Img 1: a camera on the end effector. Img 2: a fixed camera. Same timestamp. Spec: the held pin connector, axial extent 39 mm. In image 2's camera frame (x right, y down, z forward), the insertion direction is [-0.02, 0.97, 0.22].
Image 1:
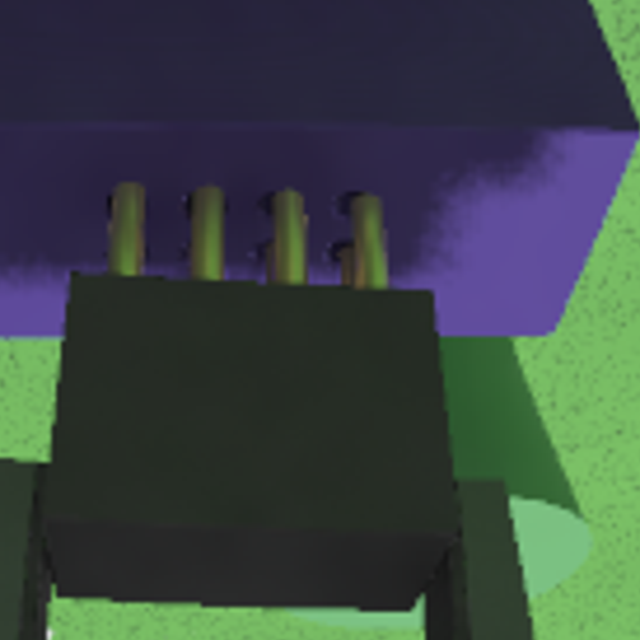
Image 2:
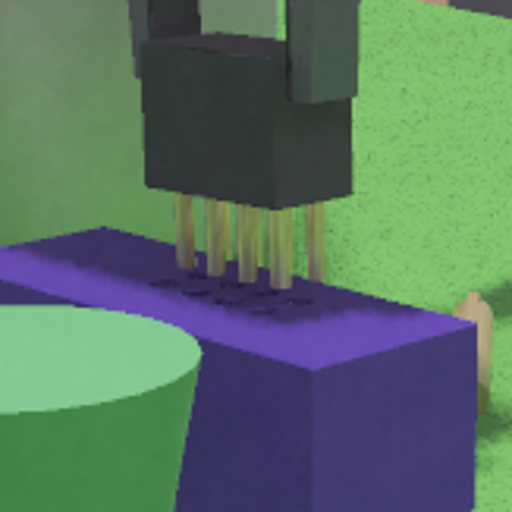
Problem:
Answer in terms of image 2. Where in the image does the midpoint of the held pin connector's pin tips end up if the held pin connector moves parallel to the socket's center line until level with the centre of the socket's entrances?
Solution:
(251,288)
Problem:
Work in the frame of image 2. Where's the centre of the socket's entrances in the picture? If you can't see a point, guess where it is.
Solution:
(230,292)
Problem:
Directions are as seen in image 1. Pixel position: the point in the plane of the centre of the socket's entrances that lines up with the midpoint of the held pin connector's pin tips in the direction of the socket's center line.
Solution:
(244,204)
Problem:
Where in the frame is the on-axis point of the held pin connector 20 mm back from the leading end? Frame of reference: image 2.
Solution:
(247,155)
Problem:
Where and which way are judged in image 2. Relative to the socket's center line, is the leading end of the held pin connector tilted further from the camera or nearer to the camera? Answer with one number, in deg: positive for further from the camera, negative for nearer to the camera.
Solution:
-2
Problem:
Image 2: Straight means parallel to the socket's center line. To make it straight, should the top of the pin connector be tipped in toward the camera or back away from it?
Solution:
It should be tipped 2 degrees in toward the camera.
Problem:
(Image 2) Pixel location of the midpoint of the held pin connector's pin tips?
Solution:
(251,273)
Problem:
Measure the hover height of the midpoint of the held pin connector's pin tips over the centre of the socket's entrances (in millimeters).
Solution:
2.6 mm
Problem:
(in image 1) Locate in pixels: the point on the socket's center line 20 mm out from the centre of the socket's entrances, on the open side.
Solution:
(248,389)
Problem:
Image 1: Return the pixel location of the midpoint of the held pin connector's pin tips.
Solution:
(245,224)
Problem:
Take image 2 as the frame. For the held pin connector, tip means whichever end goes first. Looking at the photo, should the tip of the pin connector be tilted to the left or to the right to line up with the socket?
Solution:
To the left.
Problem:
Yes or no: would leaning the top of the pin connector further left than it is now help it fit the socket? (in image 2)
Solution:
no
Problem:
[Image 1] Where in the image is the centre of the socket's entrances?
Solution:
(239,231)
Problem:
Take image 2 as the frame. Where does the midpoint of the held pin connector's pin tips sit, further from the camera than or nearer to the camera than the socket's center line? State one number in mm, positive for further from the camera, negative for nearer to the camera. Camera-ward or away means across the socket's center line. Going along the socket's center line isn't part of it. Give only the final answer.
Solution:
+2.7
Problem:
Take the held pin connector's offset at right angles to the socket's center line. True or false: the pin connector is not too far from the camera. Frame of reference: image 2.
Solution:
False
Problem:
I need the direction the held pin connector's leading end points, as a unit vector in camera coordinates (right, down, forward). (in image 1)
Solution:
[0.04, -0.77, 0.64]
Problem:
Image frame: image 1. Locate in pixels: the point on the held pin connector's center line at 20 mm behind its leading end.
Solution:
(245,387)
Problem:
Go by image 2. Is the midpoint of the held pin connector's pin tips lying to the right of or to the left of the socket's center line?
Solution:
Right
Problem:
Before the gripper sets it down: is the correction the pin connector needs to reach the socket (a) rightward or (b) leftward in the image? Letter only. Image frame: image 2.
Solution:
b
